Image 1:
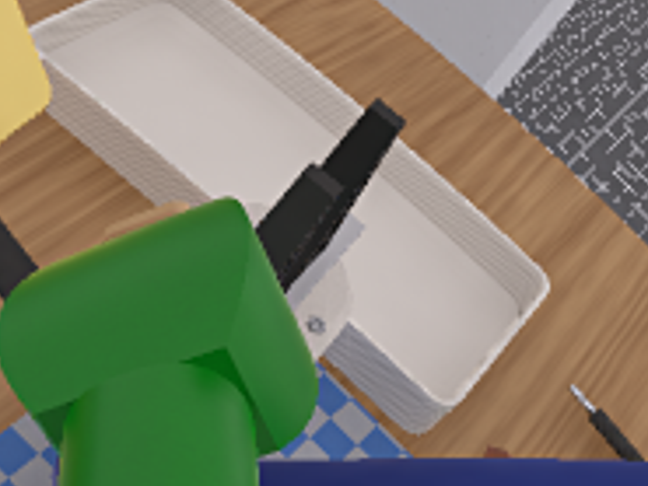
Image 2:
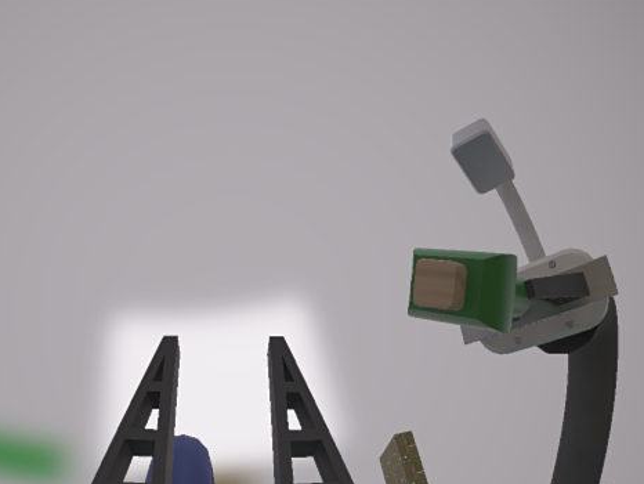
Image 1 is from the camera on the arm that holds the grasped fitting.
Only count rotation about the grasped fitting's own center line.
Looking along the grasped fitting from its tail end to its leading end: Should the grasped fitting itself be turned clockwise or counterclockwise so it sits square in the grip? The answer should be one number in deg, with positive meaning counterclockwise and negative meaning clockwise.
-25

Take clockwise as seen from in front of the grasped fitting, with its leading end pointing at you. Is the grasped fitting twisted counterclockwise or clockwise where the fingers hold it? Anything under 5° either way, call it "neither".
clockwise

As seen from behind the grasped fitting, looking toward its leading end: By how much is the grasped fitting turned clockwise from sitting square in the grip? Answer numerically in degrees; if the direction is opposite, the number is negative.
-25

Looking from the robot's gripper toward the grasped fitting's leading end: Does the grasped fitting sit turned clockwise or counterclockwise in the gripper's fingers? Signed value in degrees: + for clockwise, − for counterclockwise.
-25
